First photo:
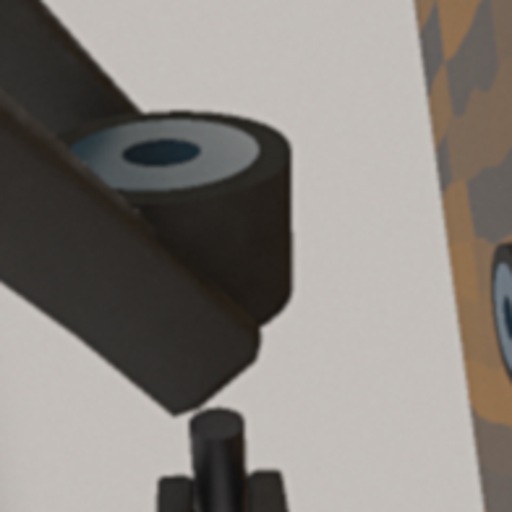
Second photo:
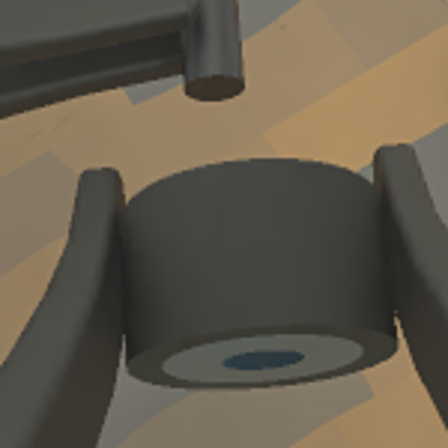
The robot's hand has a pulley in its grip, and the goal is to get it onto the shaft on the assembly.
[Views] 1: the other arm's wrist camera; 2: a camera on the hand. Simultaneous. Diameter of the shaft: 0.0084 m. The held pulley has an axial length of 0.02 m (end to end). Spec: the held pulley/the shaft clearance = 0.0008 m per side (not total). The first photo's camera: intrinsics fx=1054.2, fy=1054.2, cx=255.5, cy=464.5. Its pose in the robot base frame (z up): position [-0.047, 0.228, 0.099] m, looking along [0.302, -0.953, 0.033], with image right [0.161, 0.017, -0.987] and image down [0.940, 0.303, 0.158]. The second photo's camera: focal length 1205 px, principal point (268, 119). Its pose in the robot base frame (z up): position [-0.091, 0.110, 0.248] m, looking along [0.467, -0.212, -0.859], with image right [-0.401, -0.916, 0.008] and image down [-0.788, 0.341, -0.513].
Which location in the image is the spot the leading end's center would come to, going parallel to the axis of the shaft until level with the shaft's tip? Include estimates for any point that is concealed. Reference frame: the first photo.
(183, 411)

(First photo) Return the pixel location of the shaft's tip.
(216, 422)

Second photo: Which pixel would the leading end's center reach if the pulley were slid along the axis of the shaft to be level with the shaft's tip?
(240, 71)

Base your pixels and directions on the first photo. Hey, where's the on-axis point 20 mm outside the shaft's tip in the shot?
(208, 298)

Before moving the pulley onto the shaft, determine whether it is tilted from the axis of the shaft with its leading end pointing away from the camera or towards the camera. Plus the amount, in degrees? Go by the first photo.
0.0 deg

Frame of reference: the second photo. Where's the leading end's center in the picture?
(250, 205)

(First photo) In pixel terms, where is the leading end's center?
(173, 295)

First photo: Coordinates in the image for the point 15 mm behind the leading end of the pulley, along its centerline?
(164, 189)

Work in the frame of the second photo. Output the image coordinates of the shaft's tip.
(214, 88)

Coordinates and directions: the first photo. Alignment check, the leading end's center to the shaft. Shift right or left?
Right

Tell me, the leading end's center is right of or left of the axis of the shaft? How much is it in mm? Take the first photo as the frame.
Left, 4.7 mm

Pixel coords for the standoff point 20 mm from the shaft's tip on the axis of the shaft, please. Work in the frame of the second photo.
(224, 227)

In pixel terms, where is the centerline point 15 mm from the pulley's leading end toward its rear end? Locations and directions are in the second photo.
(260, 321)

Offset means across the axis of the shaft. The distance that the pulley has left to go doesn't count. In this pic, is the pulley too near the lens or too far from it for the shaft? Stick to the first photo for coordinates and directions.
Too far
